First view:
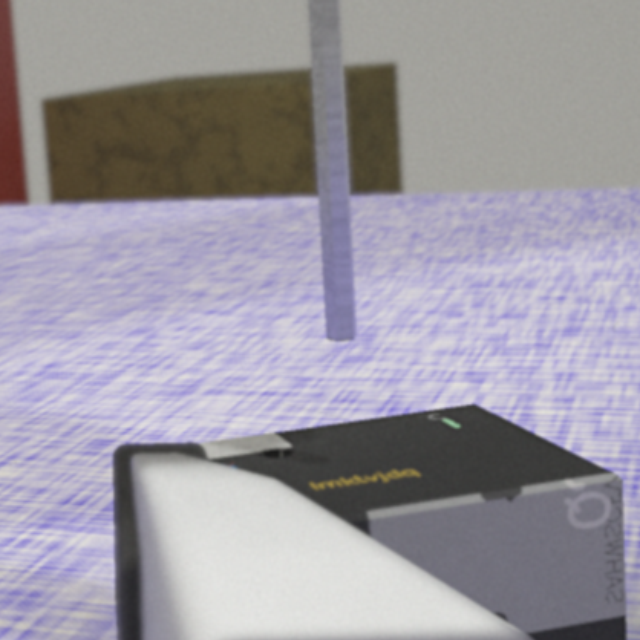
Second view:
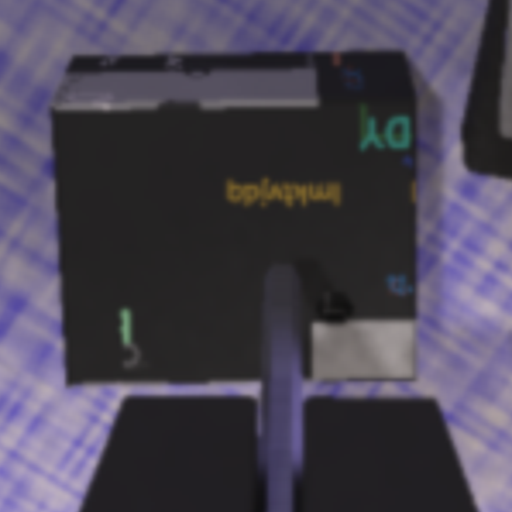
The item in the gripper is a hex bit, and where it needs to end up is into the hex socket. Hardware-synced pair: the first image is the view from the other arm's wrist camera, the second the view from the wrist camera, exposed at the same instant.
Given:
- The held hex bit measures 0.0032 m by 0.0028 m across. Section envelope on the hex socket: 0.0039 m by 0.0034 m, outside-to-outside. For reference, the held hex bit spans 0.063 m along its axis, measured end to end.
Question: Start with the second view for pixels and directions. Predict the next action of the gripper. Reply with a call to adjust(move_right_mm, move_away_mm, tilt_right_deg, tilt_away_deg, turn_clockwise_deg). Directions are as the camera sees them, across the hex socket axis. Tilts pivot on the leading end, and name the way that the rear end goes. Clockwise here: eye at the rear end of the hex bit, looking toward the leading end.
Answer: adjust(4.8, 7.5, 0, 0, -2)
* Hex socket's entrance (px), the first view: (276, 453)
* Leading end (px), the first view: (341, 338)
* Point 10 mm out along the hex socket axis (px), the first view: (270, 359)
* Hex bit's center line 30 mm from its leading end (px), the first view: (325, 29)
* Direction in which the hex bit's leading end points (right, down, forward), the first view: [0.08, 0.99, 0.15]
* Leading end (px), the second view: (282, 277)
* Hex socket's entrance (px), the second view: (334, 308)
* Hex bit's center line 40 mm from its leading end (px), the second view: (280, 446)
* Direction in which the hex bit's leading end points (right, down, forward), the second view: [-0.01, -0.30, 0.95]
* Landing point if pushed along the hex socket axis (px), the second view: (282, 236)
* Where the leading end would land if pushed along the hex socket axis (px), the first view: (348, 466)

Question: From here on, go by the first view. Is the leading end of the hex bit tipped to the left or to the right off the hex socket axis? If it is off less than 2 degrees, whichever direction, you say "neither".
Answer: neither
